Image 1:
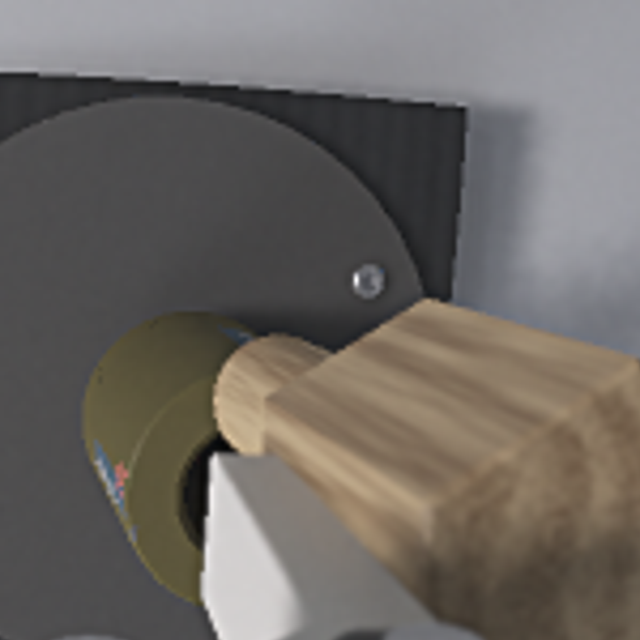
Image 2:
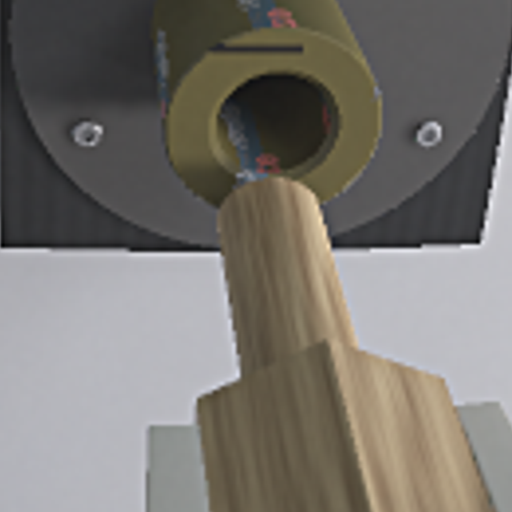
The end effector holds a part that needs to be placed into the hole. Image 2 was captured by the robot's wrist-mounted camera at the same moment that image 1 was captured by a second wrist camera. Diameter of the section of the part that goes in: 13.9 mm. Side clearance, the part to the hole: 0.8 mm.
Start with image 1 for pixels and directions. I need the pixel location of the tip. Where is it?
(275, 398)
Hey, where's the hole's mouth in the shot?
(251, 493)
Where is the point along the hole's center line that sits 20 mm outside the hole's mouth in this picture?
(303, 555)
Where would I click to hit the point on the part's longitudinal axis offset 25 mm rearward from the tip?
(352, 447)
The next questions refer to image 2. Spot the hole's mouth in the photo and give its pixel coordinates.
(274, 128)
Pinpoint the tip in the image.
(268, 219)
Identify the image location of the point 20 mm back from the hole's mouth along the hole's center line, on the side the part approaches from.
(297, 208)
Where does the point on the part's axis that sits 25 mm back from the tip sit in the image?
(296, 343)
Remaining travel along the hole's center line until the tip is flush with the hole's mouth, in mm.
4 mm
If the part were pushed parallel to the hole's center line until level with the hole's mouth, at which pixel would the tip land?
(264, 203)
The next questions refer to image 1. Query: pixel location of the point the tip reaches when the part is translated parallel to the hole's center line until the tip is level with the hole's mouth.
(265, 390)
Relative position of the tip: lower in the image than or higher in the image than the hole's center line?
Higher
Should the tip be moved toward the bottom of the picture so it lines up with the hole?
Yes
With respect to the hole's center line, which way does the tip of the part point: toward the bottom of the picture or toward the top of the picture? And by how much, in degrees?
4° down
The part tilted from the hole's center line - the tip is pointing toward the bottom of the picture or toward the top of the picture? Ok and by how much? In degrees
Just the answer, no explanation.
4° down
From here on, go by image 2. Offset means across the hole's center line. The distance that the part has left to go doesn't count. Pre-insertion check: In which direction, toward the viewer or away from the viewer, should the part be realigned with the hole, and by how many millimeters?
Toward the viewer, 11 mm
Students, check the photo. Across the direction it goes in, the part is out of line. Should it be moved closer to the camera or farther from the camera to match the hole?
Closer
